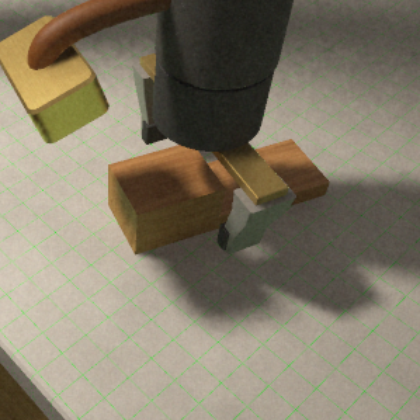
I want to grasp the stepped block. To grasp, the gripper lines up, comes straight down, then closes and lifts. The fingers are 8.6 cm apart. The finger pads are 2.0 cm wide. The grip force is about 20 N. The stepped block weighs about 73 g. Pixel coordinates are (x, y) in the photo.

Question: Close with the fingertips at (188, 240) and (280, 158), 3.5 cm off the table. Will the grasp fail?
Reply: Yes
